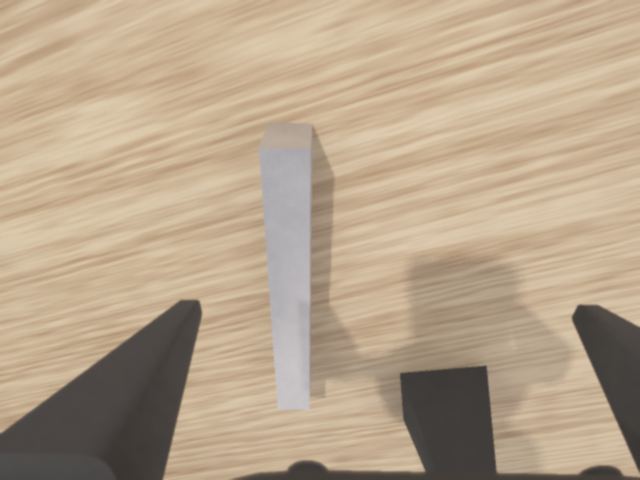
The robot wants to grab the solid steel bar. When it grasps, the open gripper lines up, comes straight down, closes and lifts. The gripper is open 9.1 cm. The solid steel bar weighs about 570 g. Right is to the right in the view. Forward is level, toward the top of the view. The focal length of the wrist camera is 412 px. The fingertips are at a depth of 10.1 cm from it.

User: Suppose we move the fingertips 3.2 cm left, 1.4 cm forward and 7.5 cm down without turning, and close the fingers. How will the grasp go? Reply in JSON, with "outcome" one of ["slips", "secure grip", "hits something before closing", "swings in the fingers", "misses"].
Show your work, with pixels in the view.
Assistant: Open fingertips: (161, 138) and (404, 140)
Their height above the table: 1.4 cm
Way in: clear.
The fingers overlap it by 1.2 cm from their tips.
Width at the pads: 1.7 cm
Once gripped, the pads press on it head-on.
Weight: about 570 g
Center of mass: (292, 291), 7.8 cm horizontally from the middle of where it's gripped
That's more twist than the pads can resist.
Answer: {"outcome": "swings in the fingers"}
